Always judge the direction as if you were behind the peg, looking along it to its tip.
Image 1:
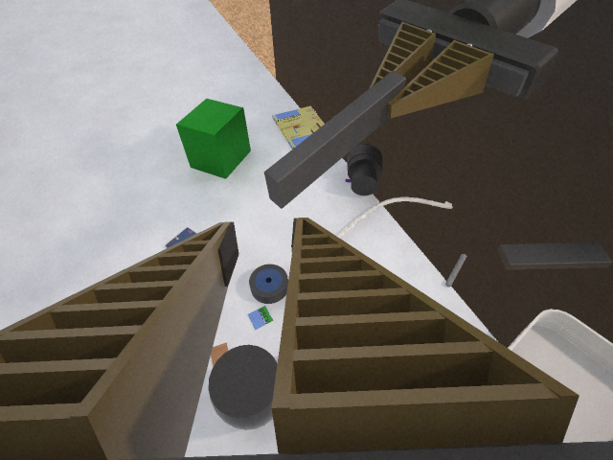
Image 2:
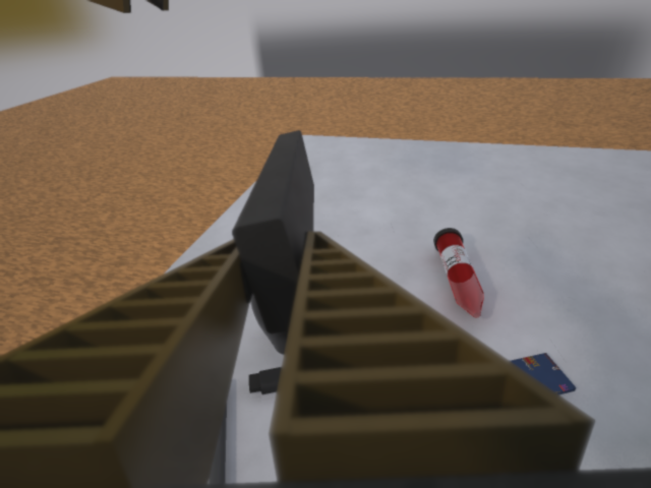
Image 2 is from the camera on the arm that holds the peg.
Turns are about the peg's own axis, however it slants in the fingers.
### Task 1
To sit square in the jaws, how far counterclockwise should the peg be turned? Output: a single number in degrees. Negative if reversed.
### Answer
-9

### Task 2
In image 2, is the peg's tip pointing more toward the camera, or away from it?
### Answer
away
